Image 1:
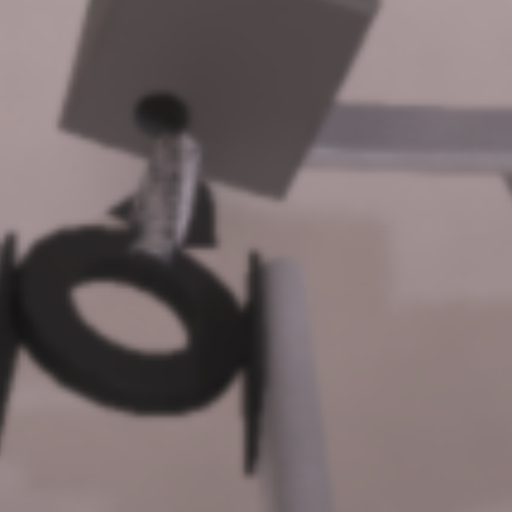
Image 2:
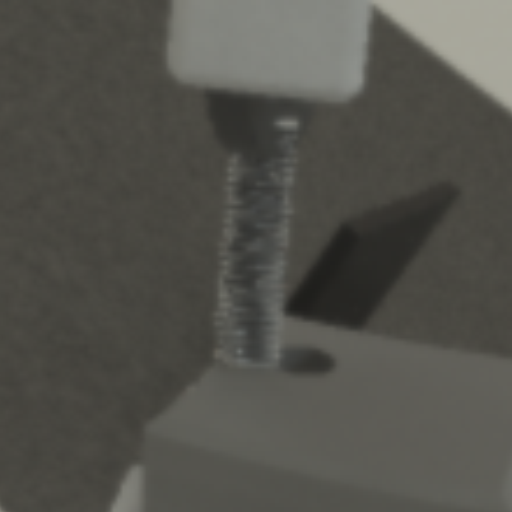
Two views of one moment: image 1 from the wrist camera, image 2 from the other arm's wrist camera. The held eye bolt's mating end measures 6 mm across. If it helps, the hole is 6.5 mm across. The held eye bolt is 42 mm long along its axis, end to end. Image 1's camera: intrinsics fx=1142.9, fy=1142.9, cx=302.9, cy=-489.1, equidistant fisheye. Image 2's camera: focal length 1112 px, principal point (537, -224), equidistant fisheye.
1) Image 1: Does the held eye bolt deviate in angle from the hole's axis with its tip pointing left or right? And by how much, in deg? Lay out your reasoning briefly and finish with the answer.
Tip at (178, 154)
30 mm back along its center line: (130, 314)
If it were straight, that would be at (169, 318)
The difference has a component of 39.1 px left
At about 10.84 px/mm, that's 39.1 / 10.84 = 3.6 mm
Its tail end leans asin(3.6 / 30) = 7° that way, so its tip points right
So: 7° right
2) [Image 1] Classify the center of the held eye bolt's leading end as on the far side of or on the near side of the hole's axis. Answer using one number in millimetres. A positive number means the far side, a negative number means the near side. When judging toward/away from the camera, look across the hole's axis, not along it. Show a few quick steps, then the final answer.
Image 1: tip at (178, 154), hole at (161, 116)
Image 2: tip at (247, 359), hole at (301, 360)
Let g be the gap along the axis, d the offset away from image 1's camera, and s the offset to the right in image 1
s ≈ 2.2 mm
In image 1 it looks 4.4 mm out along the axis: 0.52 g + 0.85 d - 0.01 s = 4.4
In image 2 it looks -0.5 mm out along the axis: 0.9 g - 0.43 s = -0.5
Solving: g = 0.5 mm, d = 4.9 mm
So: 4.9
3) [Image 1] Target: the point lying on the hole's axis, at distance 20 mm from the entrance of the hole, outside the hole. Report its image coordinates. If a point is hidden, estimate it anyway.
(153, 215)
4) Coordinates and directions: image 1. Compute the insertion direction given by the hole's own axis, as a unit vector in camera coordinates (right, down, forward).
[-0.07, -0.02, 1.00]
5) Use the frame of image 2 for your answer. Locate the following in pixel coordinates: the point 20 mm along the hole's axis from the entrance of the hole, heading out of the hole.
(318, 157)
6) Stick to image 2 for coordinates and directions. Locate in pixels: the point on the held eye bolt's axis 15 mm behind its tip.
(258, 201)
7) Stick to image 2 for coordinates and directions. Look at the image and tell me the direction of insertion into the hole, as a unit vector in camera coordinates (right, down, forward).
[-0.11, 0.99, -0.10]
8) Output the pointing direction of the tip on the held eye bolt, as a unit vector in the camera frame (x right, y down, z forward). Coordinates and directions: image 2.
[-0.09, 0.97, -0.22]
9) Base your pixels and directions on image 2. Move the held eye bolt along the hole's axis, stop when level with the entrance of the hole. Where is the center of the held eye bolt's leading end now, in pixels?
(247, 364)
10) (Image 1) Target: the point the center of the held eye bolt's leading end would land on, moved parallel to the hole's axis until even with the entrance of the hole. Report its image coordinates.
(178, 151)
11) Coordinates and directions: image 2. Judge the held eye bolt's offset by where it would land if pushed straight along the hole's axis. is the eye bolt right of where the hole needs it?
no
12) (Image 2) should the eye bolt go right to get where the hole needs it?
yes
